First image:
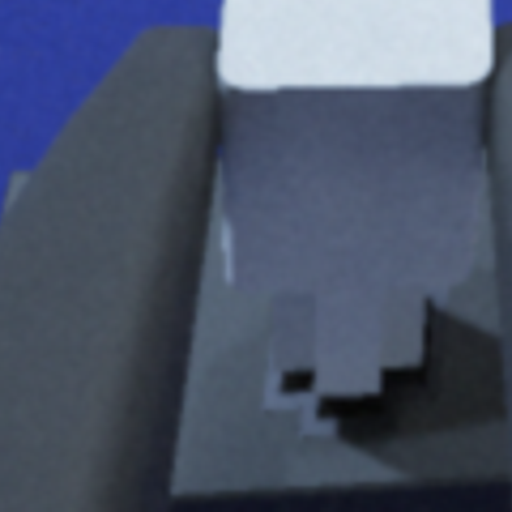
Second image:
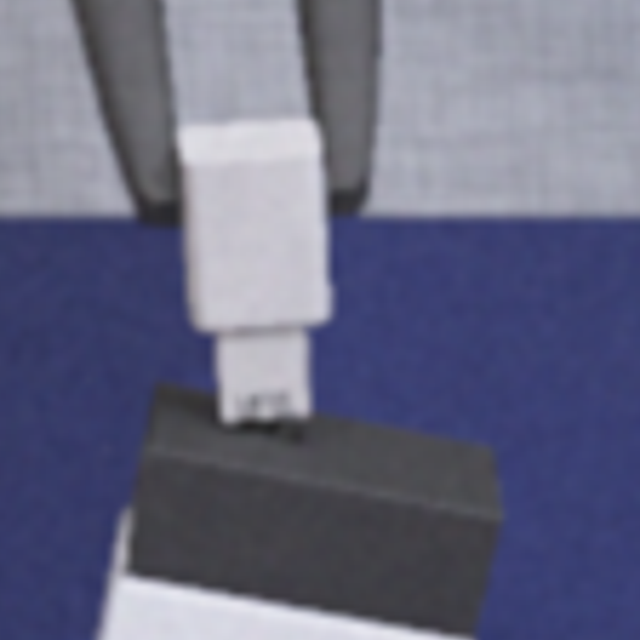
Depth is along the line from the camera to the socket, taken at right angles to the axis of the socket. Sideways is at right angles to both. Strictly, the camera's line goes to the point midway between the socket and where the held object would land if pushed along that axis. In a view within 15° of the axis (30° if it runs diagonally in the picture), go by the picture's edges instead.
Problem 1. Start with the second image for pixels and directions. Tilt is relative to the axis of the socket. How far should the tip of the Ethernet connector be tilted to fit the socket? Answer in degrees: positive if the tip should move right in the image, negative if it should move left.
-13°
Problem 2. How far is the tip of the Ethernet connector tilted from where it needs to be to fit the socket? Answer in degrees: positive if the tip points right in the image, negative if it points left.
+13°
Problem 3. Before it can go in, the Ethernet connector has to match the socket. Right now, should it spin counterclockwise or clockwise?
clockwise
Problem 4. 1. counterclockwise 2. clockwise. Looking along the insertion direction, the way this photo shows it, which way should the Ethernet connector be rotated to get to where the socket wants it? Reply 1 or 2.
2
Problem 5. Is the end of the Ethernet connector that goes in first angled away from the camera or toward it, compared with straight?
away
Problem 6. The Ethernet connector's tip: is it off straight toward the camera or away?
Away, by 10°.
